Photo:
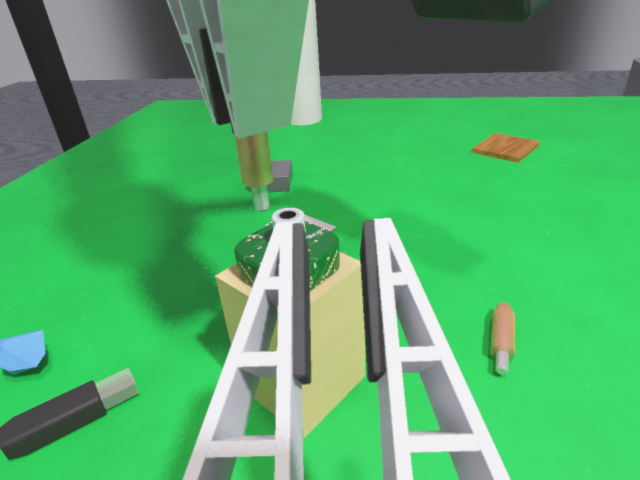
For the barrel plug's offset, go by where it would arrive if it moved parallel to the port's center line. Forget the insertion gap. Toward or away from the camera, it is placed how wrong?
Too far away from the camera

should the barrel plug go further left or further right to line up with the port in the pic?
further right
